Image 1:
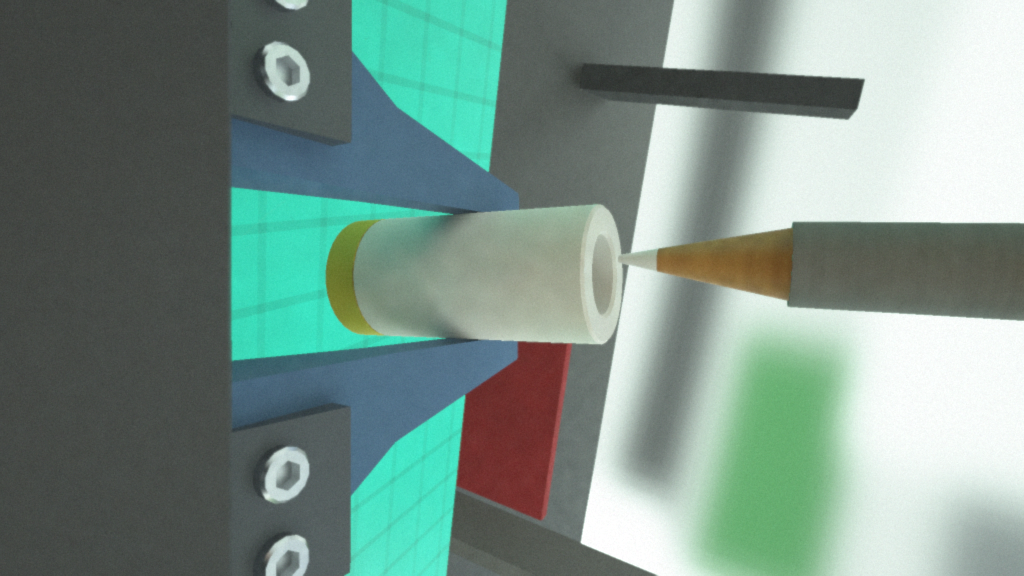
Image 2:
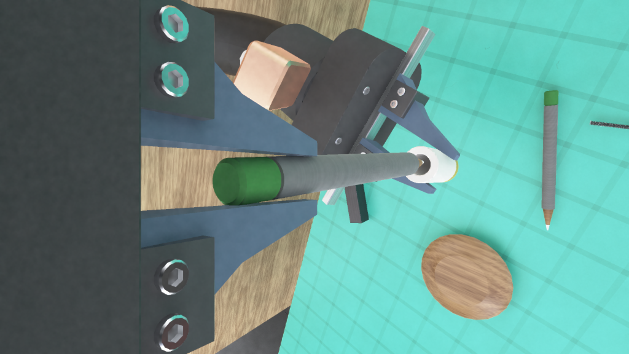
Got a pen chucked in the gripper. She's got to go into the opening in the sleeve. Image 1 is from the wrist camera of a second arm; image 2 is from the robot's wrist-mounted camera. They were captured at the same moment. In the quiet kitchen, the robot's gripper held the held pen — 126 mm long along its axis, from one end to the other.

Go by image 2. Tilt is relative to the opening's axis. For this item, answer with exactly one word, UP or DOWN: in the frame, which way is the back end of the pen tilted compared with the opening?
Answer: DOWN

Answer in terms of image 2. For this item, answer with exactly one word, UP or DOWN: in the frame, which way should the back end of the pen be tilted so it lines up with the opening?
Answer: UP

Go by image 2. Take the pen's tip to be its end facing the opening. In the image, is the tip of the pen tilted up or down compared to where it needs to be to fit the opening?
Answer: up

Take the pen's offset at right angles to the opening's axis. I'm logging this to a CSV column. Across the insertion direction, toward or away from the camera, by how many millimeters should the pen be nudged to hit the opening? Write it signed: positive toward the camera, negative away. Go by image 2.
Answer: -2.0

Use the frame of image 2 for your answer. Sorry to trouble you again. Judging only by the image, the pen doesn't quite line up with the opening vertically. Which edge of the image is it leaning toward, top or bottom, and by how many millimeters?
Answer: Top, 1.3 mm

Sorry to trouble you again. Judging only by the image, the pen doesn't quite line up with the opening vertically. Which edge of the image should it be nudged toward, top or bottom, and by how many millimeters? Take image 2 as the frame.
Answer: Bottom, 1.3 mm

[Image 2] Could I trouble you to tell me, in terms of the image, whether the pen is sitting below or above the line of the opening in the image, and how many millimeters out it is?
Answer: Above, 1.3 mm
